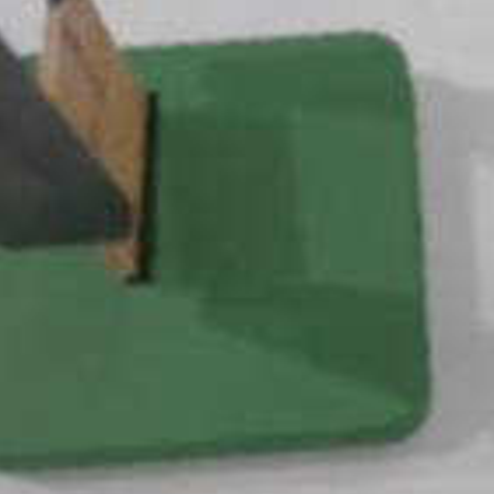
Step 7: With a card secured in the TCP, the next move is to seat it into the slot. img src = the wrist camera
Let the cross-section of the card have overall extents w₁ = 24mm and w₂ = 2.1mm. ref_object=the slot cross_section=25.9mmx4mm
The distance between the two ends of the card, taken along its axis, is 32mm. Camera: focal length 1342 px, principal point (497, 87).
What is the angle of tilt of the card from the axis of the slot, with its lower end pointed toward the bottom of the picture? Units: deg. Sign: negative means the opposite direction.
+7.9
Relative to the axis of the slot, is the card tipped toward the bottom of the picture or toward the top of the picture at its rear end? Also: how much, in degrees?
up, 7.9°
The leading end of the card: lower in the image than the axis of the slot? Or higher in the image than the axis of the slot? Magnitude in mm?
lower, 1.4 mm
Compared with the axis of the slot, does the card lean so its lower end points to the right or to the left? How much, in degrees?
right, 0.9°
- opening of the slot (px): (142, 185)
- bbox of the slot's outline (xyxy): [124, 89, 159, 286]
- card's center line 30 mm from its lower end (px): (56, 63)
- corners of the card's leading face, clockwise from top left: (129, 100), (145, 99), (134, 275), (117, 276)
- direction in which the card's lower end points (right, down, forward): [0.03, 0.49, 0.87]
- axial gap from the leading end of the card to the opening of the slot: 5.0 mm
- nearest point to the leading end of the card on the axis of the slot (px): (132, 173)
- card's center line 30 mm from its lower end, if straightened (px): (55, 99)
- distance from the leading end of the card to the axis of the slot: 1.4 mm
